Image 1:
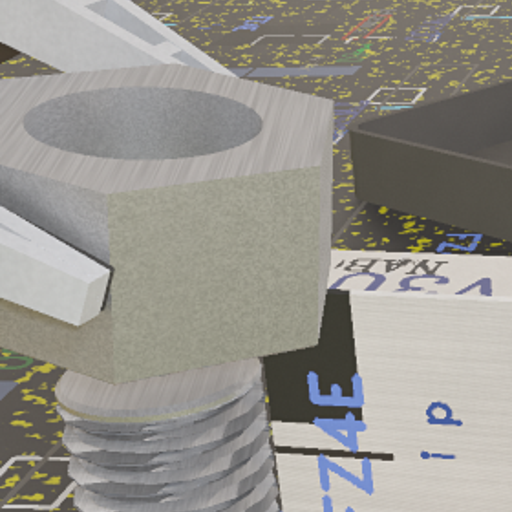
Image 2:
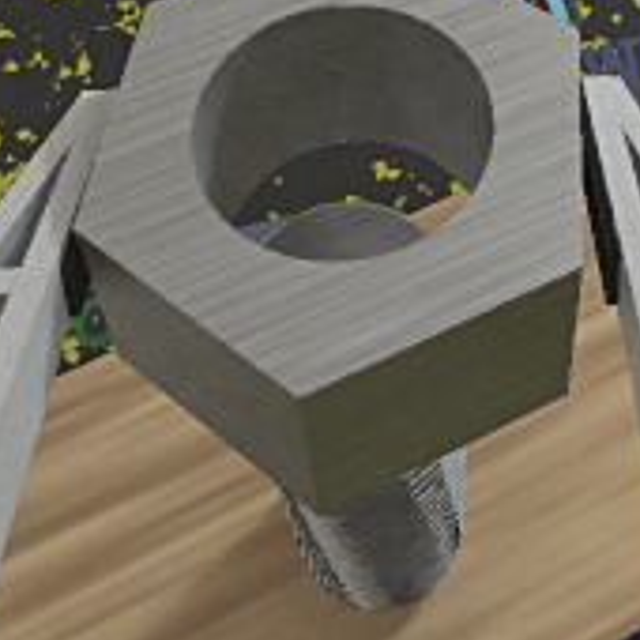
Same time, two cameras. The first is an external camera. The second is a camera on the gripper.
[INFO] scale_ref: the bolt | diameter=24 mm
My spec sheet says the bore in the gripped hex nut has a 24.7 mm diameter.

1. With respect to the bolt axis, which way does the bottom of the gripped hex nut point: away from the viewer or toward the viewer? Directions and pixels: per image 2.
toward
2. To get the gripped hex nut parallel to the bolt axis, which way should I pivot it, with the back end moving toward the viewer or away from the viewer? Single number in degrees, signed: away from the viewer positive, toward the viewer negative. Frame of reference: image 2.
-7.7
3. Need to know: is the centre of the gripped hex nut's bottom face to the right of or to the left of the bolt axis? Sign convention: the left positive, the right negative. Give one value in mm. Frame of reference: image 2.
-1.7
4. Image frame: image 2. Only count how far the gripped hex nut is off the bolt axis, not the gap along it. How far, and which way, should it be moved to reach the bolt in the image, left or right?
1.7 mm left
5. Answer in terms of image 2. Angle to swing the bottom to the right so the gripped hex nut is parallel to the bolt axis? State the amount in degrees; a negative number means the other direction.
1.5
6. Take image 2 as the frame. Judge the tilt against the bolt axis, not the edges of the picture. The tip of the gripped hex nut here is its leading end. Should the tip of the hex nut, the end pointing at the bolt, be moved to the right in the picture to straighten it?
Yes
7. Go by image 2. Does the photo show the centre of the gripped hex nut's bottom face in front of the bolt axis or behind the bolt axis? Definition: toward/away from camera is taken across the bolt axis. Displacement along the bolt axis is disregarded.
behind
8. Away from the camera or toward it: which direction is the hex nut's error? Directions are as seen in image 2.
Away from the camera.
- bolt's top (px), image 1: (157, 370)
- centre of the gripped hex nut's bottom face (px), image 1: (150, 296)
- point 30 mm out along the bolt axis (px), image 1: (117, 114)
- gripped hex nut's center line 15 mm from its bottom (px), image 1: (146, 169)
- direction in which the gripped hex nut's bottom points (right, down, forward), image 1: [-0.08, 0.90, 0.42]
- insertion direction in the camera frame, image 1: [0.05, 0.92, 0.38]
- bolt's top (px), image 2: (346, 312)
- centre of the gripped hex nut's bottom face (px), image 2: (355, 255)
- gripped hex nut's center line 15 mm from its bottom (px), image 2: (346, 160)
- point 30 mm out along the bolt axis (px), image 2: (322, 171)
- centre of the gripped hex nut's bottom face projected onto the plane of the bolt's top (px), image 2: (361, 295)
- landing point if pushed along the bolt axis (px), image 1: (162, 376)
